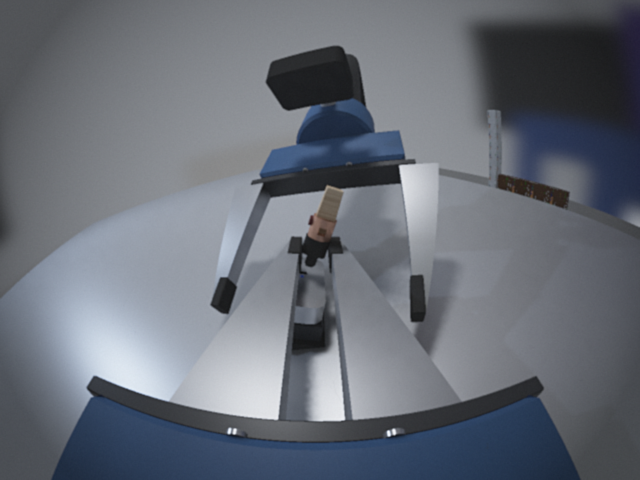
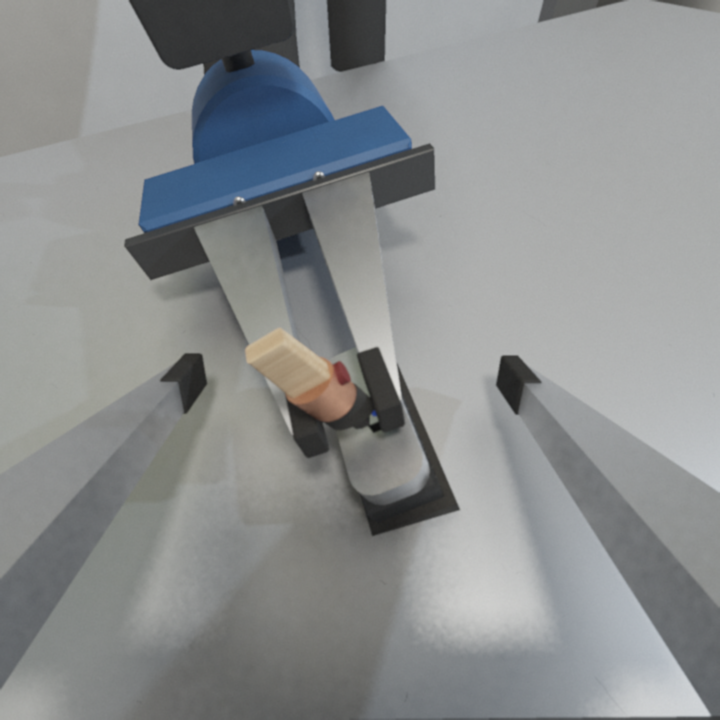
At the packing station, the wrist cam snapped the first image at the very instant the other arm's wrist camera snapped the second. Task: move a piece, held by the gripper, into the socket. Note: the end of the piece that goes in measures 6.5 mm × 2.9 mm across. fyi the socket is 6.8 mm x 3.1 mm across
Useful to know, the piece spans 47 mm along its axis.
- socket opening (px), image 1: [302, 272]
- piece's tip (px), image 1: [308, 266]
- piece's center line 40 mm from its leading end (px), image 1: [331, 201]
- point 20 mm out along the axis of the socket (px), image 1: [306, 241]
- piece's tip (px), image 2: [365, 424]
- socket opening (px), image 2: [379, 425]
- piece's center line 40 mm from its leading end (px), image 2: [285, 361]
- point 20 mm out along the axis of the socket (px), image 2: [358, 394]
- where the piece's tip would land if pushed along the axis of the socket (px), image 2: [369, 430]
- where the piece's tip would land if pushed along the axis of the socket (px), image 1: [307, 273]
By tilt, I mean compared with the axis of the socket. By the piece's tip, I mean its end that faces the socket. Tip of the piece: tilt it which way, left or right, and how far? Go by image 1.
9° to the right
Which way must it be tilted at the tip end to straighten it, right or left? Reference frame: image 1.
right
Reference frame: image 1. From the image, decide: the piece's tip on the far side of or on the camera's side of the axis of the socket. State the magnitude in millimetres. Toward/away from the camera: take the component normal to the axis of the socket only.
0 mm
